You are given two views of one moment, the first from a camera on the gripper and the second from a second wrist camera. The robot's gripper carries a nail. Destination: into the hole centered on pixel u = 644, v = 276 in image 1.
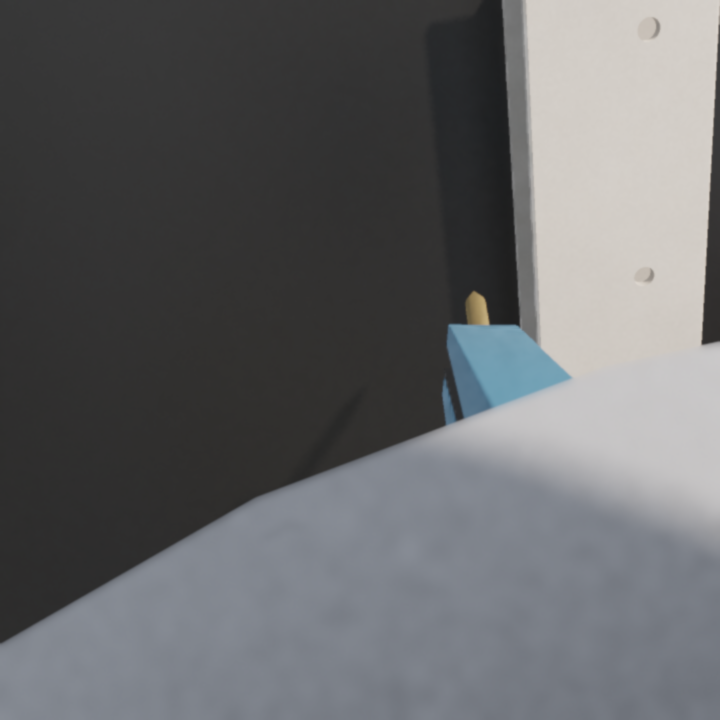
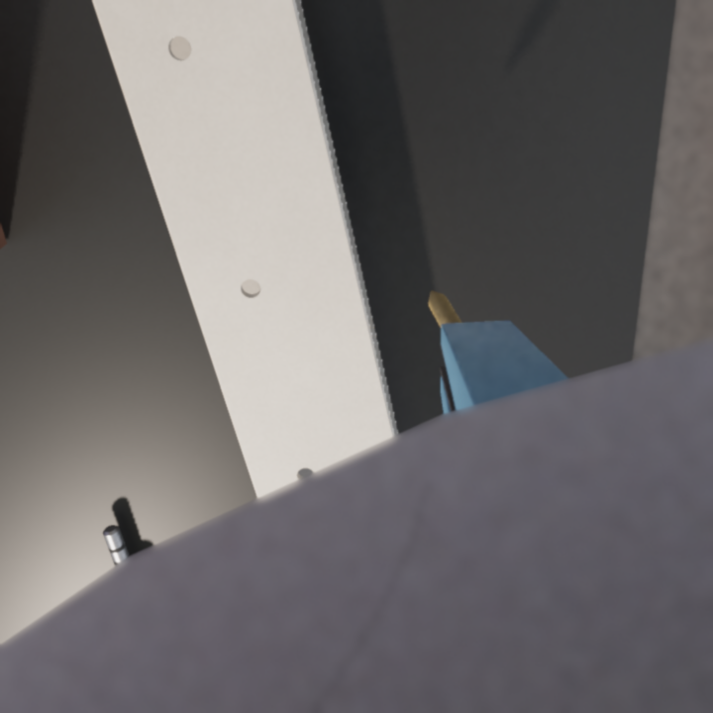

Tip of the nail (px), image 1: x=473, y=292
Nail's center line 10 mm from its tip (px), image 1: x=477, y=317
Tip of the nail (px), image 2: x=431, y=291
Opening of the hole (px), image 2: x=250, y=288
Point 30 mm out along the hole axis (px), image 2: x=229, y=371
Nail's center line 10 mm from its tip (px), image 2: x=446, y=316
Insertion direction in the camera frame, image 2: [-0.03, -0.44, 0.90]
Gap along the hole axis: 7.1 mm
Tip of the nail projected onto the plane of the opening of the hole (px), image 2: x=427, y=276
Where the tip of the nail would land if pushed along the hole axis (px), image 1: x=467, y=276
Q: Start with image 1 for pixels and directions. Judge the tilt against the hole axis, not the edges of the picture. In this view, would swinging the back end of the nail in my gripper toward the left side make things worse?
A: Yes
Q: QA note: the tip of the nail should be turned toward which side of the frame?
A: Left
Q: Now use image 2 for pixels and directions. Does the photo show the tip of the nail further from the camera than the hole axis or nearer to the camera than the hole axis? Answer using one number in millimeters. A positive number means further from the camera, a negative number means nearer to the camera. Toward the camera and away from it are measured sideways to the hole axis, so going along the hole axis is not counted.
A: -1.8
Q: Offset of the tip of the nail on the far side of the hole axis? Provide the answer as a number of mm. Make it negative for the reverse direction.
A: -1.8
